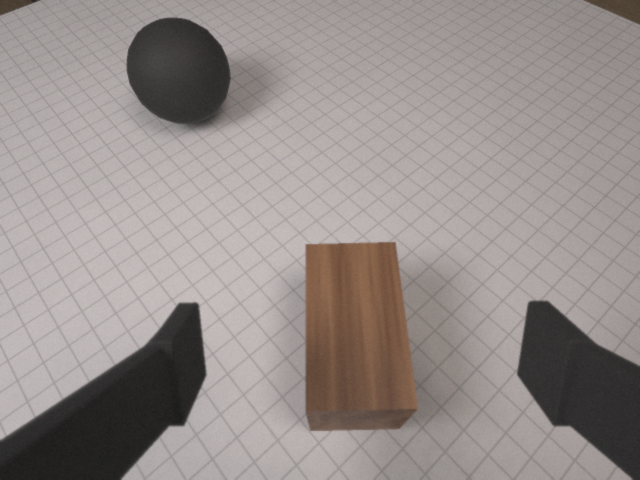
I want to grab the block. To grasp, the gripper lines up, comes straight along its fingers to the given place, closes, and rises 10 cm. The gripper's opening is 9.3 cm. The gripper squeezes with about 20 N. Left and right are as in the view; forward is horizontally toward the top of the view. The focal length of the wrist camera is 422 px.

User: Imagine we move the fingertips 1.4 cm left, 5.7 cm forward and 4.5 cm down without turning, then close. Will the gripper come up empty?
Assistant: No.
